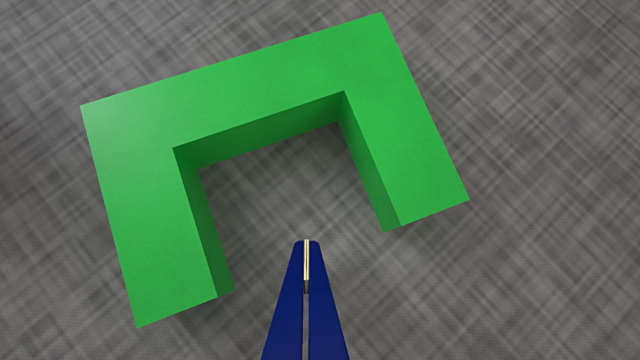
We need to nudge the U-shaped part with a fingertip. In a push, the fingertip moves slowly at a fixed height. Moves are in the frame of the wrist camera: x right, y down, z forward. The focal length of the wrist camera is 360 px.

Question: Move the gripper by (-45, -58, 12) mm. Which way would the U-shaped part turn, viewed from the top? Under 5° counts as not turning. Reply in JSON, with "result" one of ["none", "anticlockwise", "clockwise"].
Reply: {"result": "clockwise"}

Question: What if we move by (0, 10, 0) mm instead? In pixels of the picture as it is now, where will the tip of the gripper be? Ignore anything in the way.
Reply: (306, 275)

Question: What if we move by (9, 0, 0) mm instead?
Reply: (332, 246)

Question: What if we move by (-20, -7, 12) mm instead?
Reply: (254, 222)
